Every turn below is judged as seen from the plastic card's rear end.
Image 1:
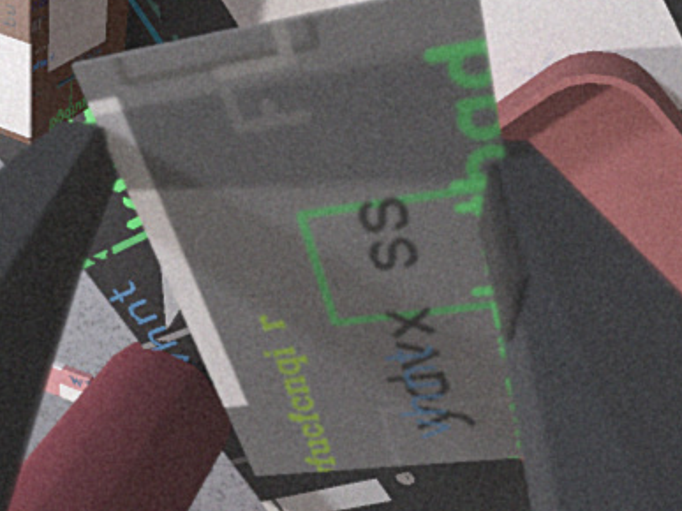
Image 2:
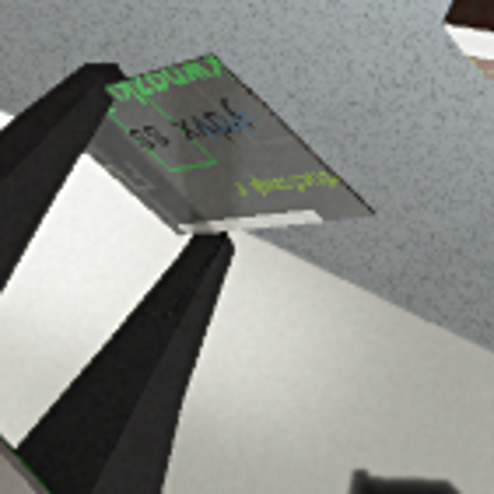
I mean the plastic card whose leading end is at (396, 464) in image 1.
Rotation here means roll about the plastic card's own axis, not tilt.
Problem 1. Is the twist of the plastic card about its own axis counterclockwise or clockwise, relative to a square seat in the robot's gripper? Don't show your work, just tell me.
Clockwise
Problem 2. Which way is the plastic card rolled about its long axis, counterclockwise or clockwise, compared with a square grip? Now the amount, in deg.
Clockwise, 6°
